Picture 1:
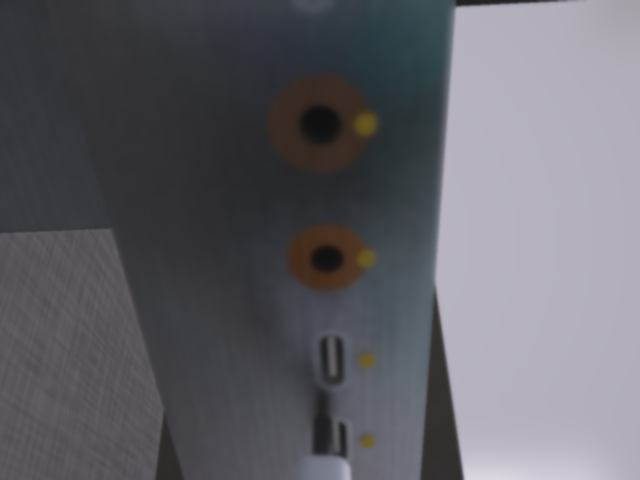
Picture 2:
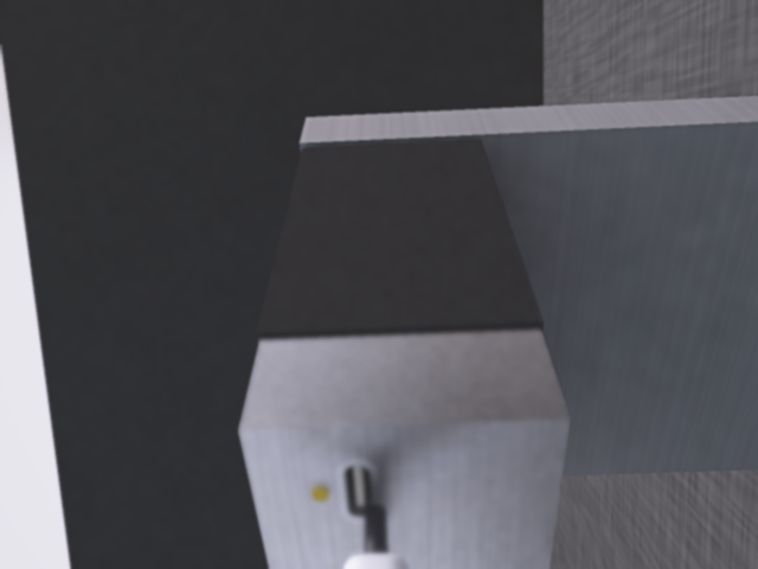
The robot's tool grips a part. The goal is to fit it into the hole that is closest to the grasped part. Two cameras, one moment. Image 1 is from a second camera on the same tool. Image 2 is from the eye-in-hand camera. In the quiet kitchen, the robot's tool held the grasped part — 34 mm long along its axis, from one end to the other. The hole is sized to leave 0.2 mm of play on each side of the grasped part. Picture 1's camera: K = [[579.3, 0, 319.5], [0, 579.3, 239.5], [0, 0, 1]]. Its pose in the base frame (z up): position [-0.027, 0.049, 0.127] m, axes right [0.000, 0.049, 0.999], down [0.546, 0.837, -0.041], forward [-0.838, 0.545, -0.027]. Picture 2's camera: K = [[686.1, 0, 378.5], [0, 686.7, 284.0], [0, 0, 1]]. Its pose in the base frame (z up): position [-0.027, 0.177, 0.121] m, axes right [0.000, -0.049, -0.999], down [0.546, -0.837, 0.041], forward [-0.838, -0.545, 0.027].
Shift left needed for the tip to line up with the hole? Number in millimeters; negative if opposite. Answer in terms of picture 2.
2.0
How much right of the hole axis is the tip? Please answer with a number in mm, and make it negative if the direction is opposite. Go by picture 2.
2.0
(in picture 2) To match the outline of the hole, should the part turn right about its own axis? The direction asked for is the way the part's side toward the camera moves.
No
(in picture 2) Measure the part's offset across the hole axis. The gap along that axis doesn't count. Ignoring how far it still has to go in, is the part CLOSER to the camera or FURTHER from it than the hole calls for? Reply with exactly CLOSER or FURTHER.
FURTHER
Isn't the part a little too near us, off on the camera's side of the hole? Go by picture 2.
No
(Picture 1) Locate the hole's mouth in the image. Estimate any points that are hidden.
(336, 441)
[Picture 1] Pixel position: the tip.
(322, 433)
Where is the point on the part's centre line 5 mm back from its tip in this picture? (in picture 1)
(322, 467)
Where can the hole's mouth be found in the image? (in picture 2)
(358, 491)
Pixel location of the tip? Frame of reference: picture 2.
(375, 527)
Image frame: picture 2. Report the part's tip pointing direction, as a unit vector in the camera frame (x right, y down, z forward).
[-0.02, -0.55, 0.84]
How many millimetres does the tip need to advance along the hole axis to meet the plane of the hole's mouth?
1.7 mm
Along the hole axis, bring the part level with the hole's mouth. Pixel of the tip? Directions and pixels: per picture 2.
(375, 514)
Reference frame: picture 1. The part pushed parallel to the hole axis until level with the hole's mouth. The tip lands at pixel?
(322, 423)
